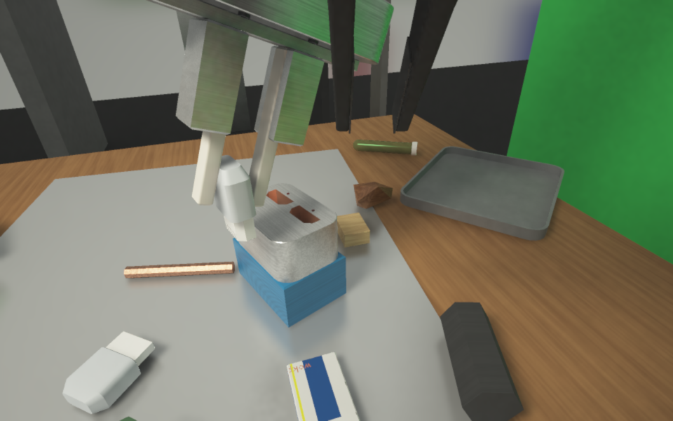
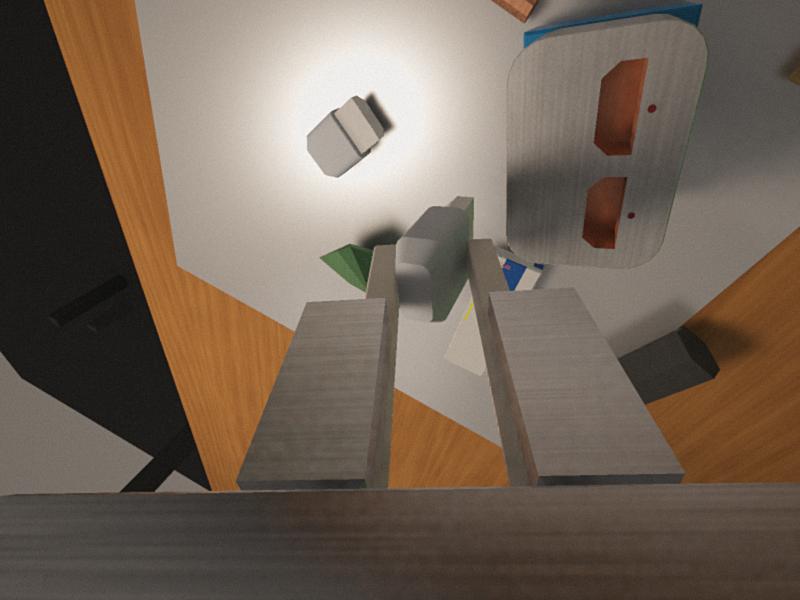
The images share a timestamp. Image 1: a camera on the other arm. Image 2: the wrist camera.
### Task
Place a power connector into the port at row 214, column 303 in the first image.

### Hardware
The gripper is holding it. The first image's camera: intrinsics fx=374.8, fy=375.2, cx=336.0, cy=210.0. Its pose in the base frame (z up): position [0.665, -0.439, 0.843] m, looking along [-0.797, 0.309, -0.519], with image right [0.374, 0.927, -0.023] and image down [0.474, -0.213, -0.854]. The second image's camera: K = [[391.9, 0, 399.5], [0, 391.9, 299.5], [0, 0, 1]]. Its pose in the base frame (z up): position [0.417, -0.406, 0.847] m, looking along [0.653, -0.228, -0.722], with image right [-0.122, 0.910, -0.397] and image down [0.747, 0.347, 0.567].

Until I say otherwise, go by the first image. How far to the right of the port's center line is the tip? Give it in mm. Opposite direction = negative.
-38

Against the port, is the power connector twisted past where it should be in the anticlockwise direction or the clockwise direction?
clockwise

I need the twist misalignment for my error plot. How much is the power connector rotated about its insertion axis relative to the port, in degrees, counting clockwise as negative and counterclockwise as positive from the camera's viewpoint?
-3°

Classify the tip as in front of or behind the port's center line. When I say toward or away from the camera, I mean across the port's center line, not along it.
In front

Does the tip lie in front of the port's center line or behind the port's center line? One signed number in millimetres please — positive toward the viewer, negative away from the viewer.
22

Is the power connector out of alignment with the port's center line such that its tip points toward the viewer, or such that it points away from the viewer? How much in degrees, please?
0°

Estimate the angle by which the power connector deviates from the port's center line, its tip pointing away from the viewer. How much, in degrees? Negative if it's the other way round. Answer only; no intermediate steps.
0
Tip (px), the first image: [239, 231]
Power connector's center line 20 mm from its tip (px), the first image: [233, 200]
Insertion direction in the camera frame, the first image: [0.02, 0.85, 0.52]
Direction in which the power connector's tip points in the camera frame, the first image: [0.04, 0.85, 0.52]
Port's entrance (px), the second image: [602, 214]
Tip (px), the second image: [460, 228]
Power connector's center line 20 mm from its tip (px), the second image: [441, 255]
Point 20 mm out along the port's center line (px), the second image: [600, 244]
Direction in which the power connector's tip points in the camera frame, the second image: [0.41, -0.56, 0.72]
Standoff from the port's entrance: 8 mm
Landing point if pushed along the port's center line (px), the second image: [466, 218]
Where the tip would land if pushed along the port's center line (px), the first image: [242, 243]

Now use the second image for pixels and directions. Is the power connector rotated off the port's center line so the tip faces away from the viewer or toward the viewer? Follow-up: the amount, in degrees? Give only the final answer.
0°
